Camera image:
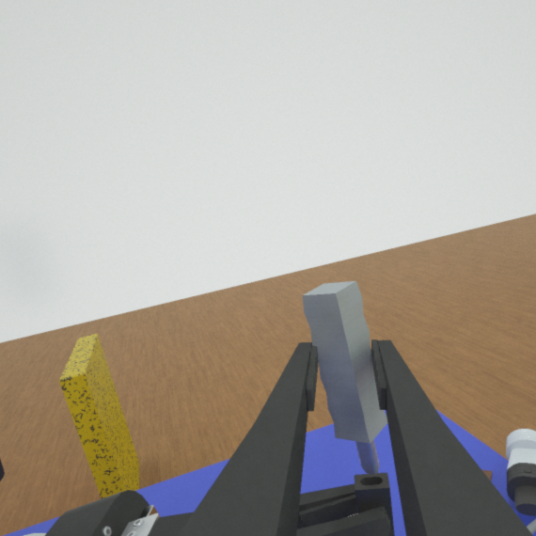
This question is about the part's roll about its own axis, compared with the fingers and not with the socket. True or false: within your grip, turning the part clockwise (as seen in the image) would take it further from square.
True
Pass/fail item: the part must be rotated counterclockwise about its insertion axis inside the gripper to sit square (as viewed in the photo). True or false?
True
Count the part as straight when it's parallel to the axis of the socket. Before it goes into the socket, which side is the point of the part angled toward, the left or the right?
It's angled toward the right.
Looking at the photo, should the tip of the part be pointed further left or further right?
It should be pointed further left.
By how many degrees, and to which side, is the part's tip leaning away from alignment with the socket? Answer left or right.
6 degrees, right
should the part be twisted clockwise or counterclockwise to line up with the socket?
counterclockwise
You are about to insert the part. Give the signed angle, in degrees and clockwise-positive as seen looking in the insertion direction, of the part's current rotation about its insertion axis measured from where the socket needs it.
+32°
